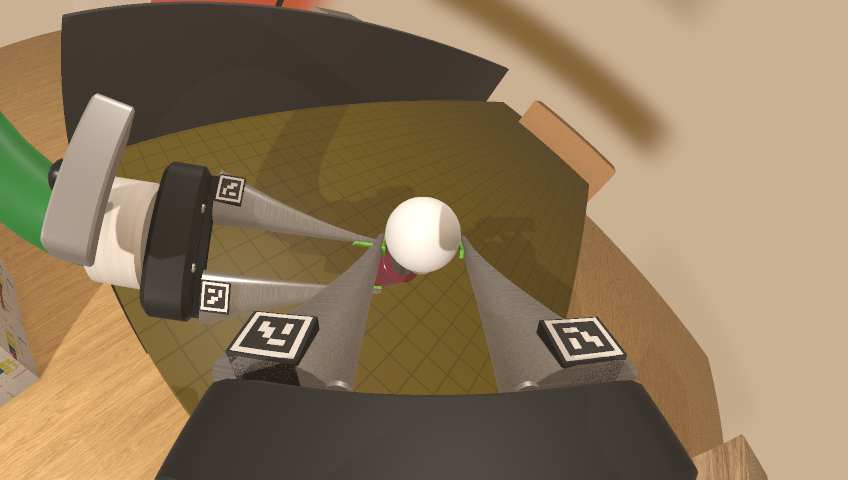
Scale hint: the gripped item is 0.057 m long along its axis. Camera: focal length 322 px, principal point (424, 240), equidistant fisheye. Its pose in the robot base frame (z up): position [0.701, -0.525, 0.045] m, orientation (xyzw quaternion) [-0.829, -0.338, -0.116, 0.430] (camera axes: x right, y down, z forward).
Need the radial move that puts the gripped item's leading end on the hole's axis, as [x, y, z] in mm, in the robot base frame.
[-4.4, -0.3, 1.6]
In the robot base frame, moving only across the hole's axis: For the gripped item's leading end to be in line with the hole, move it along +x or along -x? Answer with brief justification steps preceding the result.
Move down in the image ≈ -4.5 mm, along [0.87, -0.26, -0.41]
Move farther from the camera ≈ -1.5 mm, along [0.34, 0.93, 0.12]
x: -4.5 × 0.87 + -1.5 × 0.34 = -4.4 mm
So: -x
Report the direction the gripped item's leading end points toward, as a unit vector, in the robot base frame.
[0.15, 0.54, -0.83]
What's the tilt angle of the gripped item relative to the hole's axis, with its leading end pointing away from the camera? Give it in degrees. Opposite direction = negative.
29
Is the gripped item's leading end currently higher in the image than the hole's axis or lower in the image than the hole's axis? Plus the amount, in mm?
4.5 mm lower
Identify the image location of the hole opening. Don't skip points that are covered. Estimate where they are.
(402, 260)
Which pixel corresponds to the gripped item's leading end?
(420, 261)
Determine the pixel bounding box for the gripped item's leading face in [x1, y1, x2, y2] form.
[407, 249, 433, 273]
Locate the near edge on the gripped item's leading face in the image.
(409, 268)
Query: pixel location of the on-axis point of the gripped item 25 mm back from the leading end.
(422, 245)
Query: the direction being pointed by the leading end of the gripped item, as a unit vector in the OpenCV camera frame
[-0.04, 0.41, 0.91]
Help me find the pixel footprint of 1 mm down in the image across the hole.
1.6
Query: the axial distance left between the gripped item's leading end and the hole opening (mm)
15.7
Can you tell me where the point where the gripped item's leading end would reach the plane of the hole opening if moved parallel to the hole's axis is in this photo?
(406, 266)
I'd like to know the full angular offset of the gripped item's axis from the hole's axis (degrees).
34
